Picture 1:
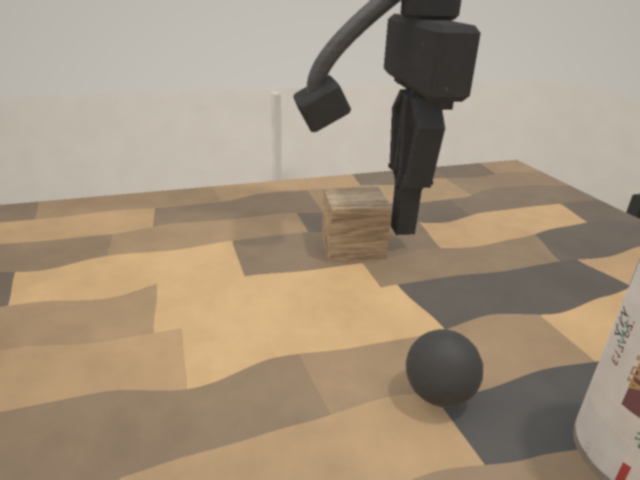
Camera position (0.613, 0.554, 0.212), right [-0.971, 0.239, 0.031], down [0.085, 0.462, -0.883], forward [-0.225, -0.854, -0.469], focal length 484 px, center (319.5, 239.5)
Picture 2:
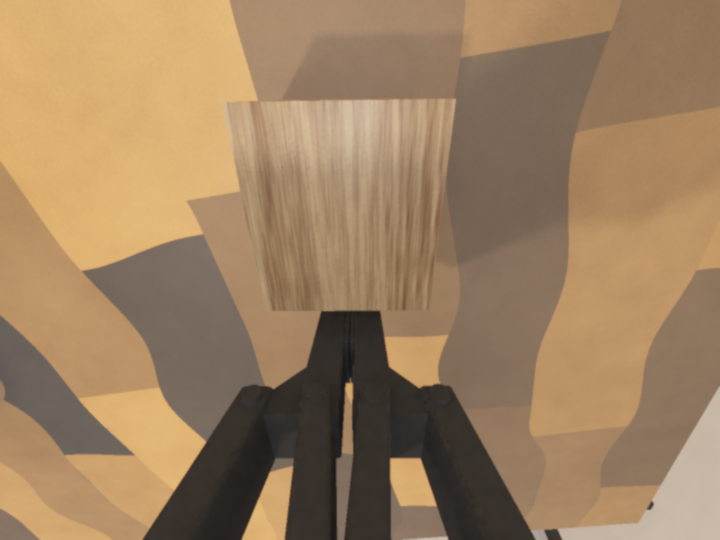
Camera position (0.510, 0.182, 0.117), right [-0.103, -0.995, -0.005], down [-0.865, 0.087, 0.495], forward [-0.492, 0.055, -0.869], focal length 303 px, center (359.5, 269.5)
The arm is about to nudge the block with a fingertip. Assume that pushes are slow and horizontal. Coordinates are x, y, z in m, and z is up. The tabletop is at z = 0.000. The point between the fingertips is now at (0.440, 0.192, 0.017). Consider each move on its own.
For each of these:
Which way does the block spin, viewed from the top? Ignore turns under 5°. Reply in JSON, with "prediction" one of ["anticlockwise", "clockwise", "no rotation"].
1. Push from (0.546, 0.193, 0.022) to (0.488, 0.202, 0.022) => {"prediction": "anticlockwise"}
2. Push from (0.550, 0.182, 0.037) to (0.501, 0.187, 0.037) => {"prediction": "no rotation"}
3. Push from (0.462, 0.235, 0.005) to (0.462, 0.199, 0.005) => {"prediction": "anticlockwise"}
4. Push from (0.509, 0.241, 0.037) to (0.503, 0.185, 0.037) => {"prediction": "clockwise"}
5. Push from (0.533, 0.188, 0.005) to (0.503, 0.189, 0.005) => {"prediction": "no rotation"}
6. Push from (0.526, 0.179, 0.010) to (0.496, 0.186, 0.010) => {"prediction": "no rotation"}
